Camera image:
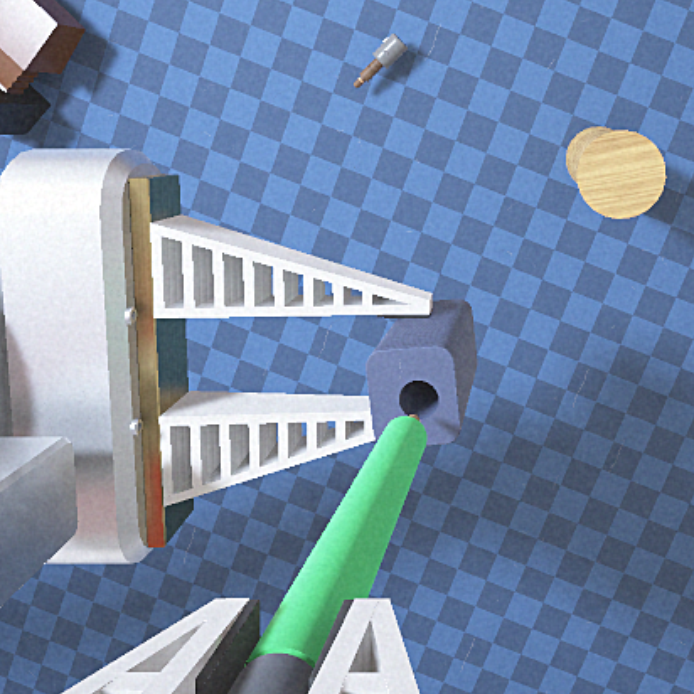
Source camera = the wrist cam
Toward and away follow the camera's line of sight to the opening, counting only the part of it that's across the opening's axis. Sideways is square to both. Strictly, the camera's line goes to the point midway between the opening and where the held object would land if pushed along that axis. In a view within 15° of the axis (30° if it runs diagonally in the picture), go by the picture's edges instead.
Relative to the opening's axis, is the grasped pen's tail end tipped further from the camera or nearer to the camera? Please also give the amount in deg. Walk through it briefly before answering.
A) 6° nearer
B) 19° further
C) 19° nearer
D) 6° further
If it were straight, the grasped pen would be seen about 23° from end-on
It's seen about 17° from end-on
Its tail end leans 23 - 17 = 6° nearer to the camera, so its leading end points further from the camera
=> A

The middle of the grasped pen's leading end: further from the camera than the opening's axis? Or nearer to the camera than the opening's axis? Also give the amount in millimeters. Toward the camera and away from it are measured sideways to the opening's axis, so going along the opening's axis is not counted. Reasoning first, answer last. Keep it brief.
Leading end at x=416, y=415, opening at x=418, y=399
Gap along the axis ≈ 4.8 mm
Pushed straight in, it lands at x=418, y=408
Its miss has a component of 8.1 px further from the camera
Scale that way ≈ 3.56 px/mm
Offset = 8.1 / 3.56 = 2.3 mm
=> Further, 2.3 mm
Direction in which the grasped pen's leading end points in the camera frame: [0.03, -0.02, 1.00]
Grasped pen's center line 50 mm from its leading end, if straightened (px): x=377, y=507
